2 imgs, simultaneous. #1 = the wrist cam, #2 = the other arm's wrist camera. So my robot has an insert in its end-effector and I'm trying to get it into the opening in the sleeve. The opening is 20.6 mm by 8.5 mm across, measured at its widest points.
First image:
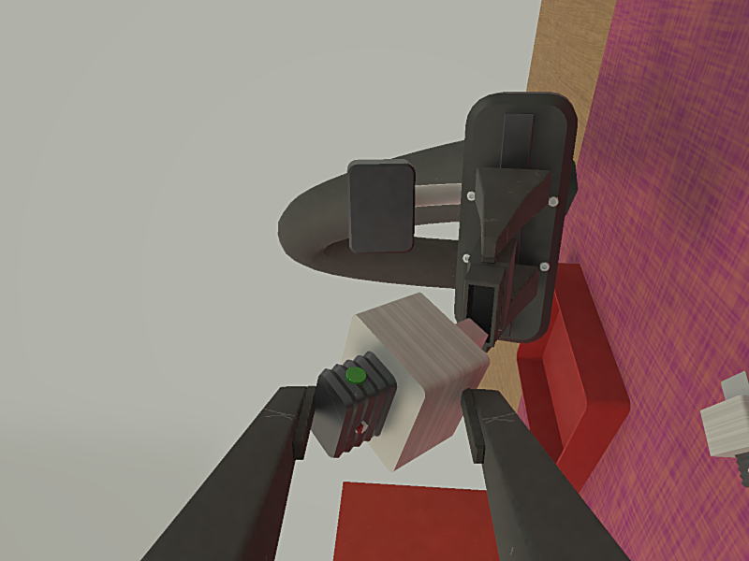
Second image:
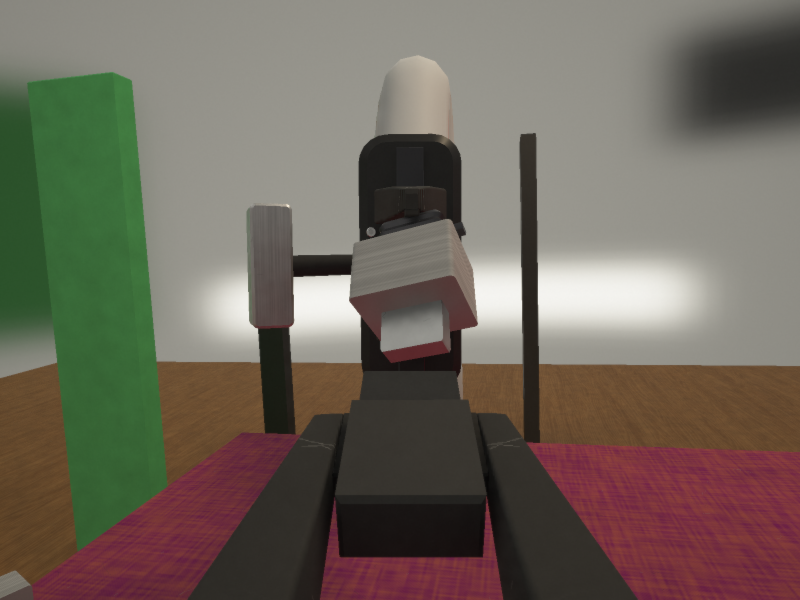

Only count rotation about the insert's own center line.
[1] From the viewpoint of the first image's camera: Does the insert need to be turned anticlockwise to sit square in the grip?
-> yes

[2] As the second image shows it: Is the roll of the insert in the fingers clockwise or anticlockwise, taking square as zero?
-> anticlockwise

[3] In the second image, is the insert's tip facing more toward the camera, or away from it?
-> toward

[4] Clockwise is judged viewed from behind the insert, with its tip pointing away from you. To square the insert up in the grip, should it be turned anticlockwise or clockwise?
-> anticlockwise

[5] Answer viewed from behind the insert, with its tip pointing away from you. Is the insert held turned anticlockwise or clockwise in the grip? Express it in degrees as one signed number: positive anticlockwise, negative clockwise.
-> -20
